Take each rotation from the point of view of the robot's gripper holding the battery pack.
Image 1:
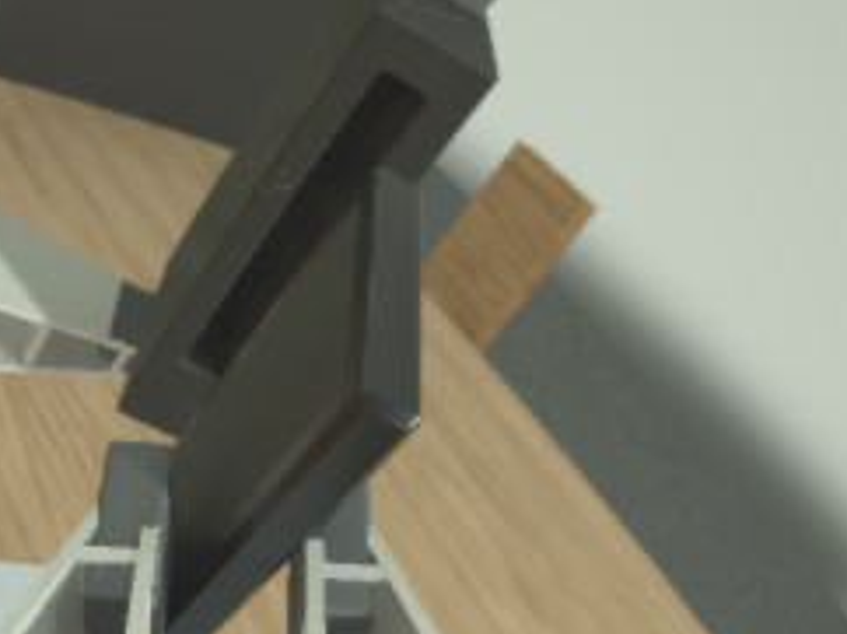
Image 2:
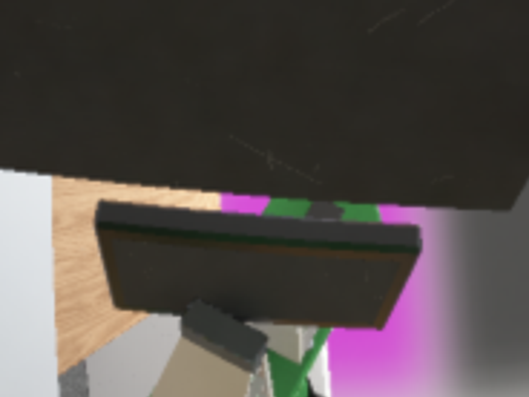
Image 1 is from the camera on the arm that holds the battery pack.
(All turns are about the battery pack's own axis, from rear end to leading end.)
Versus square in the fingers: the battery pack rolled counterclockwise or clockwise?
clockwise
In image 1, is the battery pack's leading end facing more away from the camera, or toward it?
away
